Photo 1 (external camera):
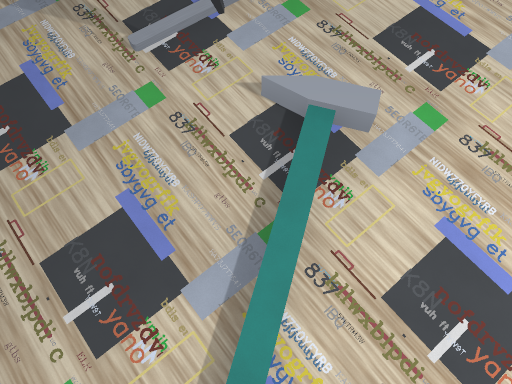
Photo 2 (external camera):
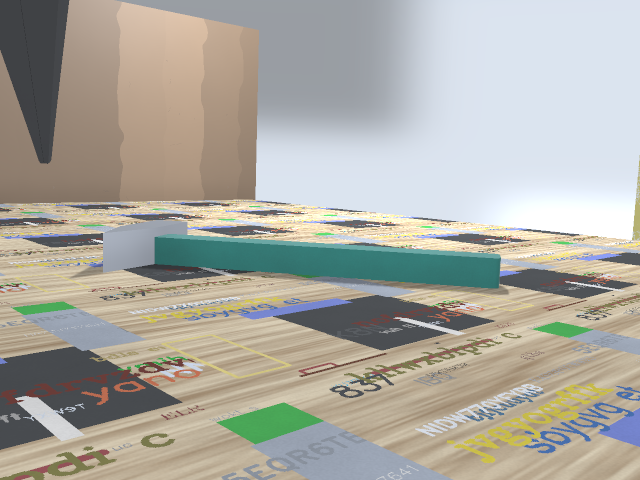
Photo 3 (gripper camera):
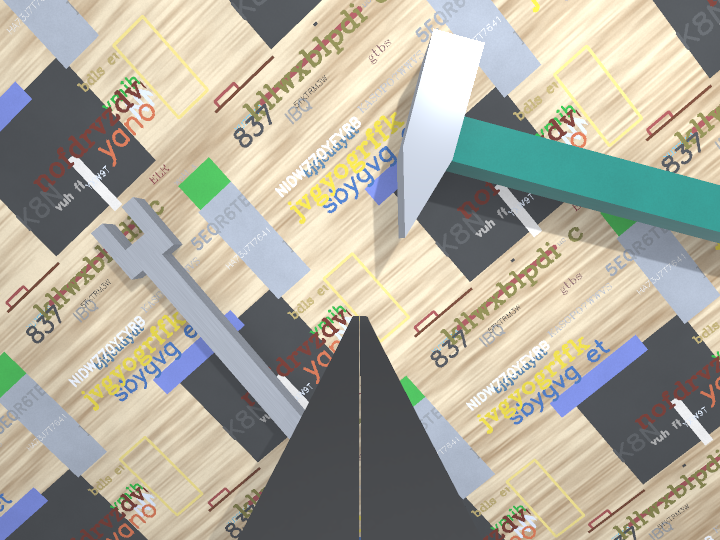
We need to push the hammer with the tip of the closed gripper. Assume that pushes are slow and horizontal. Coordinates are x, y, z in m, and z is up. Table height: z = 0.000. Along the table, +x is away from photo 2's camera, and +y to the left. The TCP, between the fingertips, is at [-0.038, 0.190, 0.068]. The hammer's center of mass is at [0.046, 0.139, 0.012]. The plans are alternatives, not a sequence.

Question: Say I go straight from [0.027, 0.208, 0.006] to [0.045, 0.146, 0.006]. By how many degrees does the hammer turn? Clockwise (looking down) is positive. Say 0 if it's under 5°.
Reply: 0

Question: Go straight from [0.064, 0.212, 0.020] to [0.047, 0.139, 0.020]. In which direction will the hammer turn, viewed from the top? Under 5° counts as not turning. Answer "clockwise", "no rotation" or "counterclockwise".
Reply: no rotation

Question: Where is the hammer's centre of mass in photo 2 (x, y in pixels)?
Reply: [169, 244]

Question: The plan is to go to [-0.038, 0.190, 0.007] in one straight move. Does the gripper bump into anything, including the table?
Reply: No

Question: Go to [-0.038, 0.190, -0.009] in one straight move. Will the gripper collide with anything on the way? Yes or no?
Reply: Yes

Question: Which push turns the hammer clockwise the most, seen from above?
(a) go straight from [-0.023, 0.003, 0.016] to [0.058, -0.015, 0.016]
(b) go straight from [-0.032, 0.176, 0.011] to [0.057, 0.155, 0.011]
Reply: (b)

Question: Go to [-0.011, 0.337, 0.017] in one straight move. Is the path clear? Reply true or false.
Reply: true
